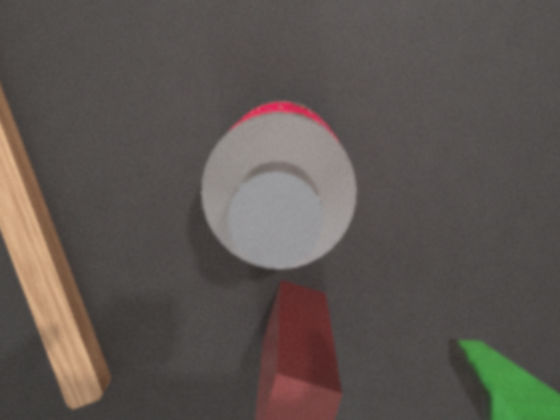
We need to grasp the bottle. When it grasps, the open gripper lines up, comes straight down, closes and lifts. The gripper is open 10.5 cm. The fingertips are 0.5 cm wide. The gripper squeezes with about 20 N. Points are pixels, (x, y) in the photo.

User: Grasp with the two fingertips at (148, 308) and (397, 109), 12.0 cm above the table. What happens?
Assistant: It's held firmly, and lifts cleanly.
